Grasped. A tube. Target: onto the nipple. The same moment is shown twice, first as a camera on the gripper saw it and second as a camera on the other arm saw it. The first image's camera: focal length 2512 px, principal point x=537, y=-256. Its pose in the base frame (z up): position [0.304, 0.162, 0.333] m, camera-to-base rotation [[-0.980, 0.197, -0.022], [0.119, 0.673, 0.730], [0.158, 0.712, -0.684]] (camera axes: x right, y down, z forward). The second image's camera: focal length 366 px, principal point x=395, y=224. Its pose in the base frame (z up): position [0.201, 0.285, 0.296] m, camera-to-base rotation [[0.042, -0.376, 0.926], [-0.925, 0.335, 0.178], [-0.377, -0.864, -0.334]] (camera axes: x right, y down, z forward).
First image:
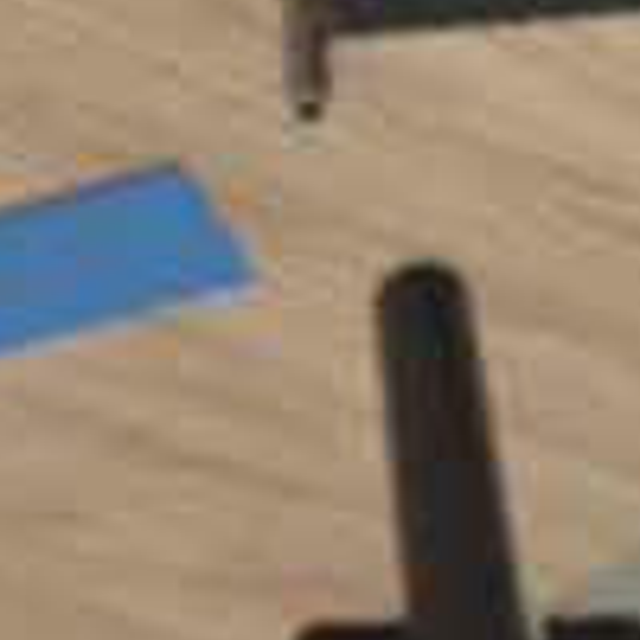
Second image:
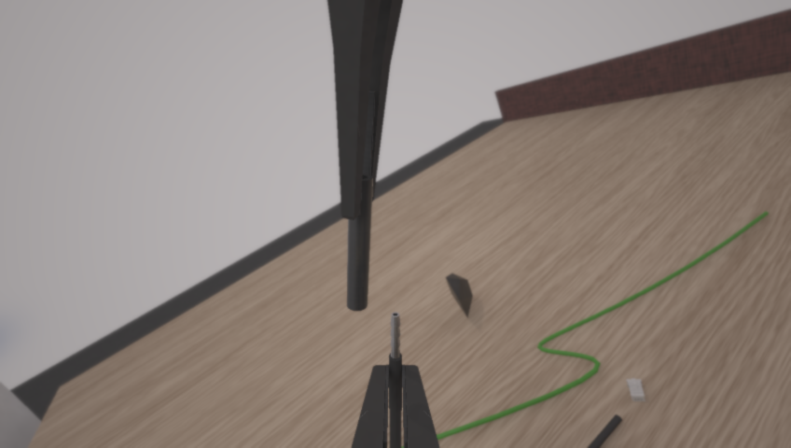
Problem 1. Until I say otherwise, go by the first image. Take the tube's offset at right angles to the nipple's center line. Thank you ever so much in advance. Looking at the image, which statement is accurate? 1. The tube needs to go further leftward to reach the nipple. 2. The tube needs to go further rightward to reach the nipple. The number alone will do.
1
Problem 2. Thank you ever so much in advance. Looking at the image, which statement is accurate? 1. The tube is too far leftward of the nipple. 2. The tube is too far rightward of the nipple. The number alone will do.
2
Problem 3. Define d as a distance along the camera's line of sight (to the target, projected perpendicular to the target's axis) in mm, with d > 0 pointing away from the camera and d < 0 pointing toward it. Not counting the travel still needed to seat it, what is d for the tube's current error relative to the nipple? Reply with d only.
13
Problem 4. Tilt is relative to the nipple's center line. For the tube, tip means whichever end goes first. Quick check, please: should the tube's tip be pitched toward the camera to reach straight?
Yes
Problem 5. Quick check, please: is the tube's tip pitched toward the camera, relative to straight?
No
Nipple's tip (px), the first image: x=309, y=110
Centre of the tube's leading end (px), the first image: x=421, y=302
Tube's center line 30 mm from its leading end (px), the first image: x=456, y=547
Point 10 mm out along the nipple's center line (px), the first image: x=311, y=182
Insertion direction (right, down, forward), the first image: [-0.10, -0.41, 0.91]
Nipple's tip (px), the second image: x=395, y=314
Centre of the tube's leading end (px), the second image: x=357, y=305
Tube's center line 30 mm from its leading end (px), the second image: x=359, y=234
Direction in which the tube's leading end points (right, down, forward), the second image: [-0.07, 0.91, 0.41]
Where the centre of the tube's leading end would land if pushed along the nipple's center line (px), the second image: x=358, y=322
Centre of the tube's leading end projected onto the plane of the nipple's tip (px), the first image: x=415, y=243
